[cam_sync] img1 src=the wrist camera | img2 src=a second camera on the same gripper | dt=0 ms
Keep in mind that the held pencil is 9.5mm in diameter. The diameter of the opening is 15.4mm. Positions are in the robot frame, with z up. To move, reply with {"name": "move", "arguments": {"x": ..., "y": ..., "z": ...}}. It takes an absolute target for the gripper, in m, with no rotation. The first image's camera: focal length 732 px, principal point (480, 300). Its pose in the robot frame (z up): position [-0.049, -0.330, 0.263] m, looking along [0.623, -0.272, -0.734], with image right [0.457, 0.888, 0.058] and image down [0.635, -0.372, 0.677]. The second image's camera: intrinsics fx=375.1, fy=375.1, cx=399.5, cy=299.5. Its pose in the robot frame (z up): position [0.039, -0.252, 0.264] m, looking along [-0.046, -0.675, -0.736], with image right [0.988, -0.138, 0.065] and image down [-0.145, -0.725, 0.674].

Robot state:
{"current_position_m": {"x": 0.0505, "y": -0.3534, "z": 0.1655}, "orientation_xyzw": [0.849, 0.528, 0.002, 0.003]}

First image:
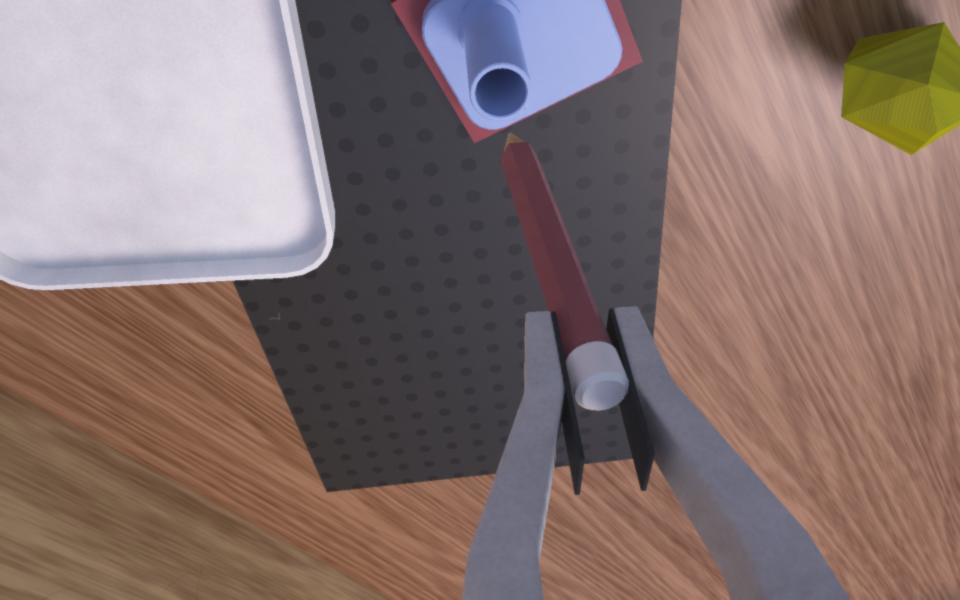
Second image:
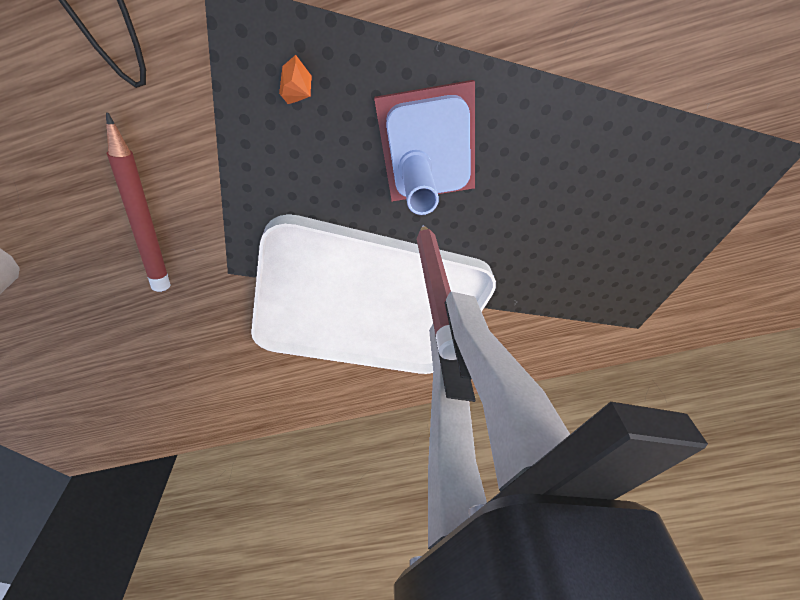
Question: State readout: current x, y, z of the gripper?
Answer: {"x": 0.0505, "y": -0.3534, "z": 0.1655}
